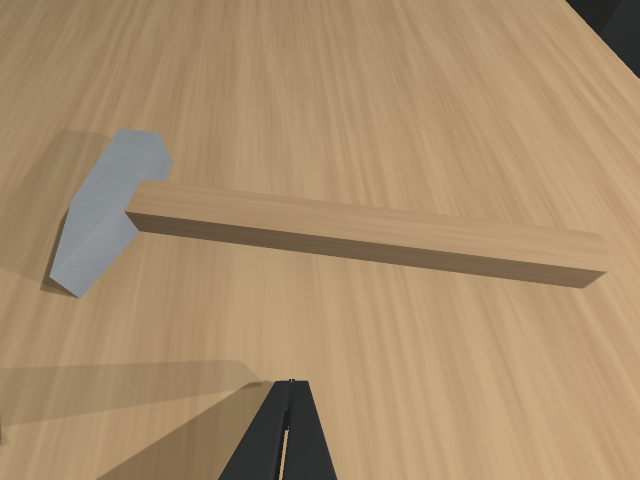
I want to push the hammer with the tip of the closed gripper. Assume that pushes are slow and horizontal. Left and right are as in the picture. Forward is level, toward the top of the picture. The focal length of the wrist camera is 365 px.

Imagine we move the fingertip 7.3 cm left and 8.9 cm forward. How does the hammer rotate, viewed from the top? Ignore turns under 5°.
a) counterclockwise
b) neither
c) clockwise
a

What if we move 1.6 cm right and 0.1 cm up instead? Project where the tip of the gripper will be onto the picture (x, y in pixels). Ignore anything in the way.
[338, 387]

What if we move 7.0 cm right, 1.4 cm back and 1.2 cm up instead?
[533, 432]

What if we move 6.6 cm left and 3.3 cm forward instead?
[124, 298]
